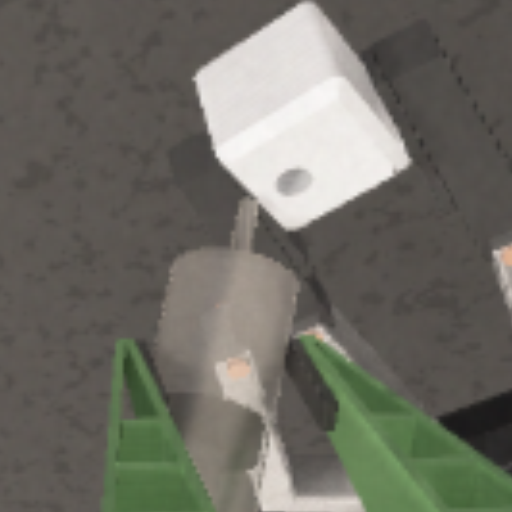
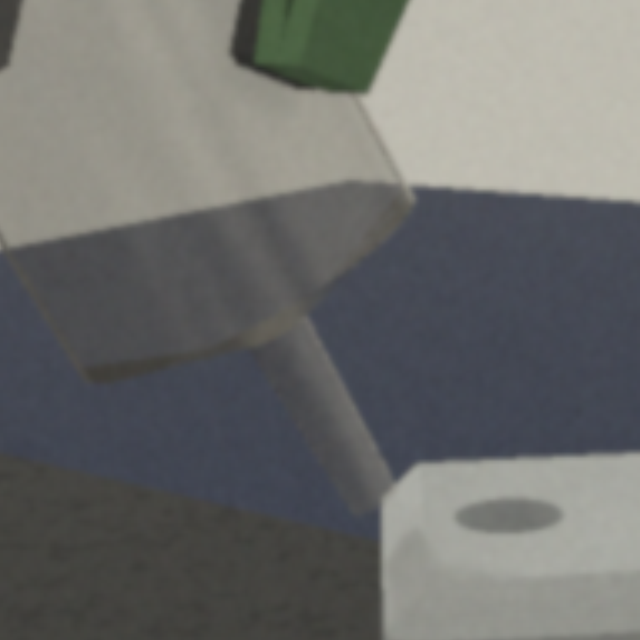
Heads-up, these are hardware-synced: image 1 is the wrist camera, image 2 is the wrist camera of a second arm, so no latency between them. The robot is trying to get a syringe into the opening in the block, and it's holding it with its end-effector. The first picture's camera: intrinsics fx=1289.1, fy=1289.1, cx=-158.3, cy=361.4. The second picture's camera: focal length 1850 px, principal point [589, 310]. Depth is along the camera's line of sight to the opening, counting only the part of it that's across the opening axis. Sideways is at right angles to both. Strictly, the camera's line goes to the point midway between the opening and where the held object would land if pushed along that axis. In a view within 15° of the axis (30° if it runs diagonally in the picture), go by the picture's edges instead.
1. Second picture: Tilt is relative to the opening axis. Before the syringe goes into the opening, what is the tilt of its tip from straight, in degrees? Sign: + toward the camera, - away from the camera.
-5°
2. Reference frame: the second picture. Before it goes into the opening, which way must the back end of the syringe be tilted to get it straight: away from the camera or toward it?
The back end must be tilted 5° away from the camera.
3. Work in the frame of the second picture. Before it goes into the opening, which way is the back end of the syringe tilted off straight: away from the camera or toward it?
The back end is tilted 5° toward the camera.
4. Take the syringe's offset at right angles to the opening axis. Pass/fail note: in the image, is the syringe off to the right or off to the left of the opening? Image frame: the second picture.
Off to the left
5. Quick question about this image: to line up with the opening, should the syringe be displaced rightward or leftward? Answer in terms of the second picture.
It should be displaced rightward.
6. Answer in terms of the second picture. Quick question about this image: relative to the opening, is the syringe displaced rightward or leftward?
It's displaced leftward.
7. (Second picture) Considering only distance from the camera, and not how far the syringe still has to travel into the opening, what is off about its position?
It is too far from the camera
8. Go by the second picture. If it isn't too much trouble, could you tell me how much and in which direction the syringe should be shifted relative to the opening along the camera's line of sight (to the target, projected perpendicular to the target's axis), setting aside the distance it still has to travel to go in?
1.5 mm toward the camera
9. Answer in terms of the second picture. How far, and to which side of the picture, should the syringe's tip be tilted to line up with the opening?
26° to the left
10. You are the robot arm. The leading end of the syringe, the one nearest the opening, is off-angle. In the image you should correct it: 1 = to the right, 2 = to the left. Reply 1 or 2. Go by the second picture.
2
